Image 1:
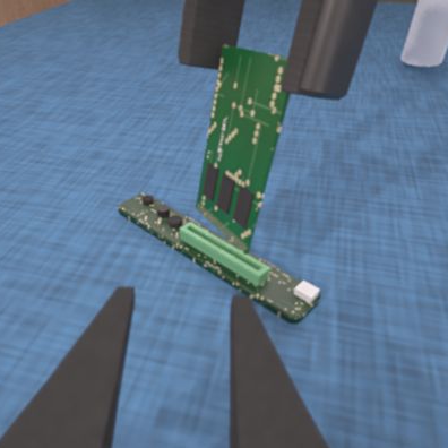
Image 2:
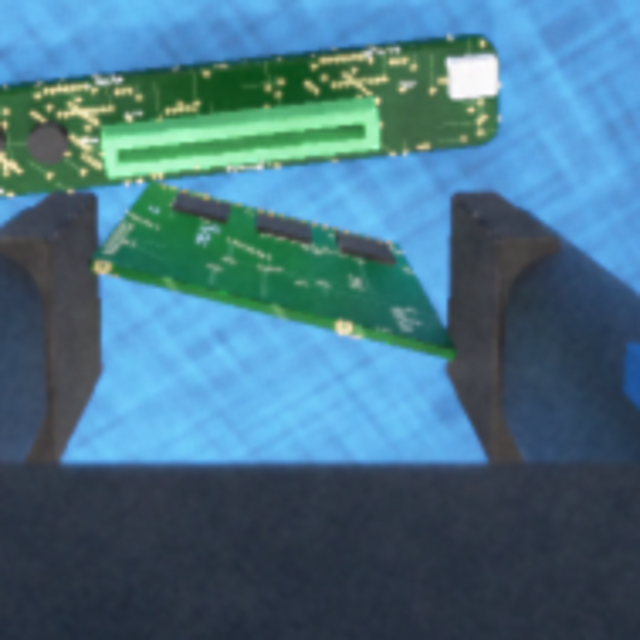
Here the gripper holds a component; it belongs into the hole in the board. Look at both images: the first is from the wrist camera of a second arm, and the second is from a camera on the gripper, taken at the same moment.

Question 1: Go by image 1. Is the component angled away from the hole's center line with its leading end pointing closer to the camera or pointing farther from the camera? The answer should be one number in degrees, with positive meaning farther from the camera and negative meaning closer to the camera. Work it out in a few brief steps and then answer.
If it were straight, the component would be seen about 53° from end-on
It's seen about 66° from end-on
Its tail end leans 66 - 53 = 13° farther from the camera, so its leading end points closer to the camera
Answer: -13

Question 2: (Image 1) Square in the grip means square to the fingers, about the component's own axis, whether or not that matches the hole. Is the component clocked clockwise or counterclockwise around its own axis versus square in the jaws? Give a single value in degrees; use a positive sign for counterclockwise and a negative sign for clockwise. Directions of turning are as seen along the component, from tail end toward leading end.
-14

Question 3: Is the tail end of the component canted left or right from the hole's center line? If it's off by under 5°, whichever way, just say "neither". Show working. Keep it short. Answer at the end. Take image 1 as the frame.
Leading end at (219, 229)
50 mm back along its center line: (243, 111)
If it were straight, that would be at (221, 117)
The difference has a component of 23.1 px right
At about 2.71 px/mm, that's 23.1 / 2.71 = 8.5 mm
Its tail end leans asin(8.5 / 50) = 10° that way, so its leading end points left
Answer: right

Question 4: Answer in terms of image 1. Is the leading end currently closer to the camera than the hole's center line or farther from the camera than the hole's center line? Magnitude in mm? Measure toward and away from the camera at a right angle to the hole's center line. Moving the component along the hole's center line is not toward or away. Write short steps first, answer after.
Image 1: leading end at (219, 229), hole at (222, 246)
Image 2: leading end at (274, 216), hole at (241, 144)
Let g be the gap along the axis, d the offset away from image 1's camera, and s the offset to the right in image 1
s ≈ -1.5 mm
In image 1 it looks 7.6 mm out along the axis: 0.77 g + 0.64 d = 7.6
In image 2 it looks 13.4 mm out along the axis: 0.38 g - 0.66 d - 0.64 s = 13.4
Solving: g = 17.3 mm, d = -8.9 mm
Answer: closer, 8.9 mm

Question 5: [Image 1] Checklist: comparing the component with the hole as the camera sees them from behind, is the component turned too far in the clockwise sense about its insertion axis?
Yes

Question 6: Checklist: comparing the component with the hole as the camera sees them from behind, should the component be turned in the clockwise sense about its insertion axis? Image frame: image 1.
No
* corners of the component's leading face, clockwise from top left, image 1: (195, 208), (198, 208), (247, 254), (244, 254)
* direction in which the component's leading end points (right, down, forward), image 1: [-0.17, 0.84, 0.52]
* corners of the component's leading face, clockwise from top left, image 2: (152, 181), (396, 242), (394, 250), (150, 189)
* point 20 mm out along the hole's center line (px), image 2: (244, 187)
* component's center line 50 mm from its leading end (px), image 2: (273, 275)
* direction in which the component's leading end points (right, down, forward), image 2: [0.00, -0.18, 0.98]
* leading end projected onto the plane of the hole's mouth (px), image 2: (269, 177)
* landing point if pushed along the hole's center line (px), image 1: (218, 258)

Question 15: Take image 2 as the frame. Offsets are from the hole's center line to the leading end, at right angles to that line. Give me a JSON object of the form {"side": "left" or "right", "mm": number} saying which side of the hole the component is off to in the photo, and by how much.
{"side": "right", "mm": 4.9}

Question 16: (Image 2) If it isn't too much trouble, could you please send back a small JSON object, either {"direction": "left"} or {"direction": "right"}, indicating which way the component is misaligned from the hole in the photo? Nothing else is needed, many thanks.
{"direction": "right"}
